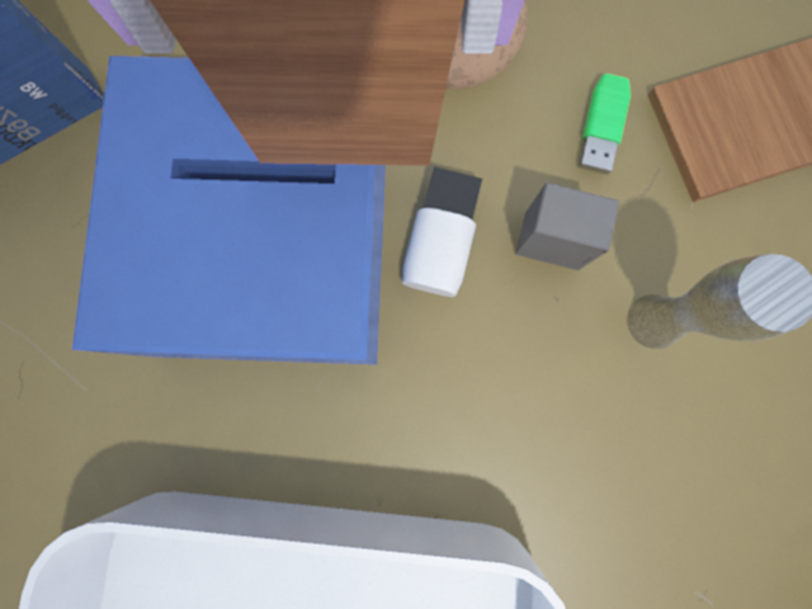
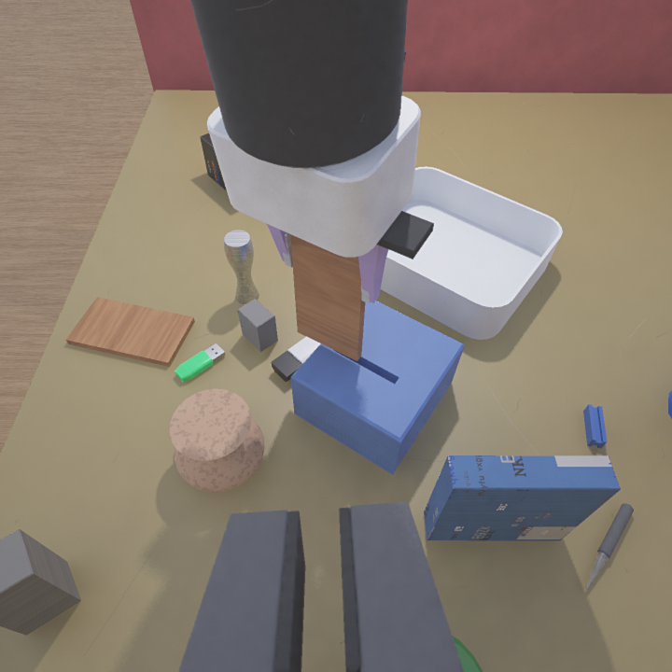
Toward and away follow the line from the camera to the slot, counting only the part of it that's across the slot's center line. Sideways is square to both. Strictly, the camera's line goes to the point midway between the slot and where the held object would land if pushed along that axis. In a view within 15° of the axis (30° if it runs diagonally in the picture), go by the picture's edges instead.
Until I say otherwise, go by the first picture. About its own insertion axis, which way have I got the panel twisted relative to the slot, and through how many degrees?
Counterclockwise, through 2 degrees.
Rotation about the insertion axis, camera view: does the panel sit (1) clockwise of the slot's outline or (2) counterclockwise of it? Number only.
2
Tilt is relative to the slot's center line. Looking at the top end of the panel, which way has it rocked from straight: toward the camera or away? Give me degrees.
Toward the camera, 4°
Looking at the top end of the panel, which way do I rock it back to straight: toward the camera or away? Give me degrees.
Away from the camera, 4°
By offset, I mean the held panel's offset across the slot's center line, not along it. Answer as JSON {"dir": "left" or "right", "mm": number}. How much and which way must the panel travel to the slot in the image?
{"dir": "left", "mm": 26}
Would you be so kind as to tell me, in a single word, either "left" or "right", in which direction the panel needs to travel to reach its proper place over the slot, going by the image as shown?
left
